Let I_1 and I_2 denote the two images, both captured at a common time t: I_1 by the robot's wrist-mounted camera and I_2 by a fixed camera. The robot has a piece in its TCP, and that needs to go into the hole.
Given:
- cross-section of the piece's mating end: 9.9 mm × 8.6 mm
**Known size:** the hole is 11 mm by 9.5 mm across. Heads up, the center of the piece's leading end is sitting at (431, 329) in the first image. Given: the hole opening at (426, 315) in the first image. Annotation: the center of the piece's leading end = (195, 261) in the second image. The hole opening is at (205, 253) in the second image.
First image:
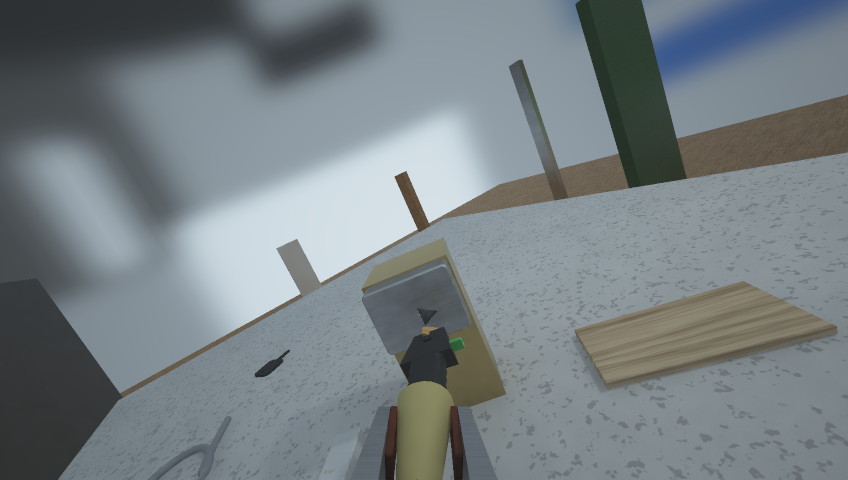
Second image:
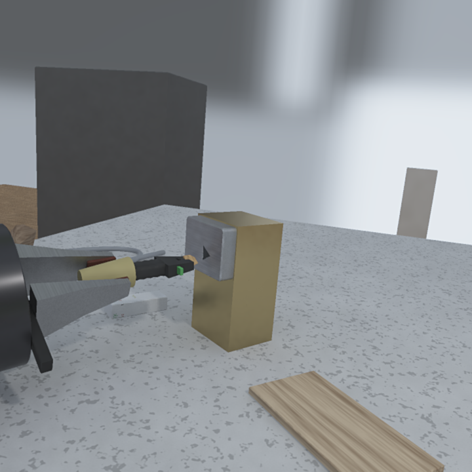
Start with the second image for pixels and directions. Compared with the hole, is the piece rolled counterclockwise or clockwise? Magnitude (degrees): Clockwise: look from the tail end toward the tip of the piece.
1° counterclockwise

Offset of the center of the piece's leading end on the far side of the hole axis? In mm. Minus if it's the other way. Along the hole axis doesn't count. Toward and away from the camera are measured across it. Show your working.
The second image: tip at (195, 261), hole at (205, 253)
The first image: tip at (431, 329), hole at (426, 315)
Let g be the gap along the axis, d the offset away from the second image's camera, and s the offset downward in the second image
s ≈ 4.9 mm
In the second image it looks 7.3 mm out along the axis: 0.84 g + 0.54 d = 7.3
In the first image it looks 2.9 mm across the axis (right is positive): -0.72 d + 0.69 s = 2.9
Solving: g = 8.3 mm, d = 0.7 mm
So: 0.7

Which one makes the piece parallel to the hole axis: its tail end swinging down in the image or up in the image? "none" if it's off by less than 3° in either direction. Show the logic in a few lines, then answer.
Tip at (195, 261)
50 mm back along its center line: (128, 272)
If it were straight, that would be at (130, 269)
The difference has a component of 2.0 px down in the image
At about 1.52 px/mm, that's 2.0 / 1.52 = 1.3 mm
Its tail end leans asin(1.3 / 50) = 1° that way, so its tip points up in the image
So: none
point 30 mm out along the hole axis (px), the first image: (425, 345)
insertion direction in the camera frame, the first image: [0.02, -0.23, 0.97]
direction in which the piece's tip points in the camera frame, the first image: [0.07, -0.30, 0.95]
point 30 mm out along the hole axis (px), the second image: (168, 258)
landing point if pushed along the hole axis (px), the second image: (205, 260)
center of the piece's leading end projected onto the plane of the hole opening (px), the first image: (431, 322)

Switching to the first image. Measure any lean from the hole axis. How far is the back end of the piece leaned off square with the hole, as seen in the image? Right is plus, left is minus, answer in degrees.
-3°

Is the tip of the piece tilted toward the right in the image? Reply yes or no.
yes
